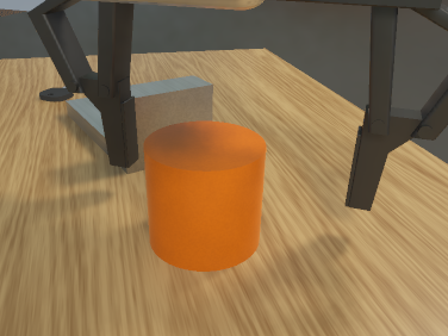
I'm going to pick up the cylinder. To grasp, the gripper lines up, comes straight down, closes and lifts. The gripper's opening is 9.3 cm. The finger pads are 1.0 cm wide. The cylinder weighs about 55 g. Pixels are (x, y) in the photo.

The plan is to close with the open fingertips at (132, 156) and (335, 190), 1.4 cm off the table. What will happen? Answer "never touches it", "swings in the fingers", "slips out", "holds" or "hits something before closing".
never touches it
